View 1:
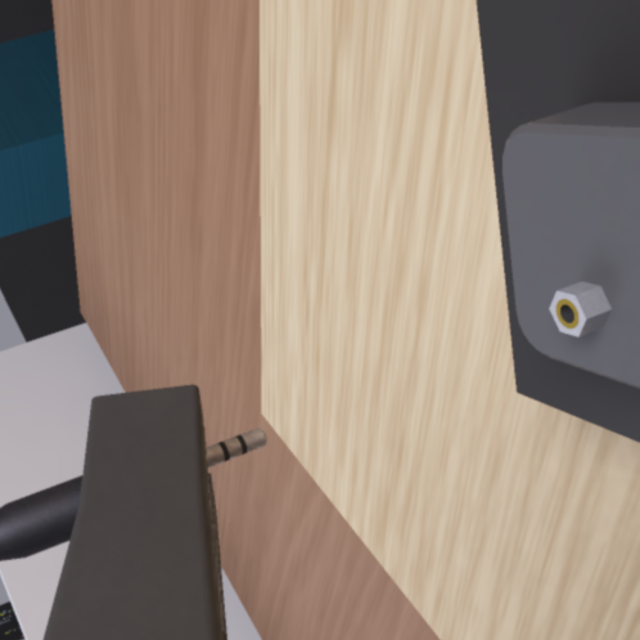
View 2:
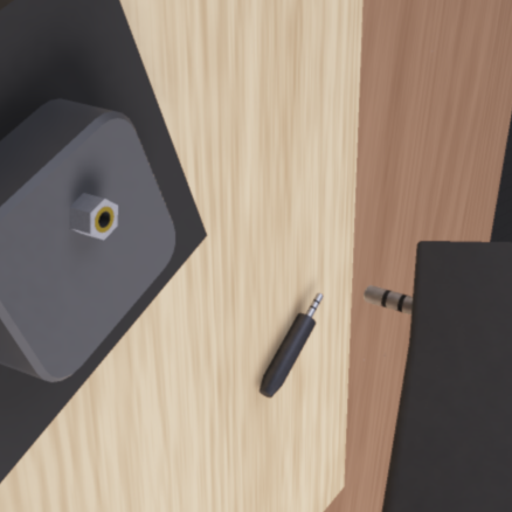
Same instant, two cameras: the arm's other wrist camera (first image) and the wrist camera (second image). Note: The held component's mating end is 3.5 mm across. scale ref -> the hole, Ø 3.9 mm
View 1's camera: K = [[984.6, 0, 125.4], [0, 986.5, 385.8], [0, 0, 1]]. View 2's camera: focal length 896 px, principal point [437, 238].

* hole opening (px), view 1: [567, 313]
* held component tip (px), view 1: [263, 436]
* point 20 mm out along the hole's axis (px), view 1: [481, 346]
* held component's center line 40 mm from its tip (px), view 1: [54, 515]
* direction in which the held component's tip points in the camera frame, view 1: [0.92, -0.33, 0.23]
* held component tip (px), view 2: [366, 292]
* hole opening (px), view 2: [104, 219]
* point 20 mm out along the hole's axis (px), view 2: [176, 240]
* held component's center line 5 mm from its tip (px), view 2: [389, 299]
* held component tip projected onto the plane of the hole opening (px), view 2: [101, 217]
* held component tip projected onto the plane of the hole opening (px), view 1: [569, 319]
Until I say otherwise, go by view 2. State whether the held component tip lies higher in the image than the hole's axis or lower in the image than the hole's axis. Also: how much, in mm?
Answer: higher, 0.3 mm
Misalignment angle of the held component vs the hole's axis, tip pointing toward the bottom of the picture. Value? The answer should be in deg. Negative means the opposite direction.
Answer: 0
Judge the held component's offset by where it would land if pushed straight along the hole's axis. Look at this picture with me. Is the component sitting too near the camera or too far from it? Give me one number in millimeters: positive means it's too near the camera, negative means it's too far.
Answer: +1.1 mm
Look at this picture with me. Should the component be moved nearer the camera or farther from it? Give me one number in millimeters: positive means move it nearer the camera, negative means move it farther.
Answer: -1.1 mm
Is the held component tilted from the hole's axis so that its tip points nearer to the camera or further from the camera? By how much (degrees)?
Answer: 0 degrees
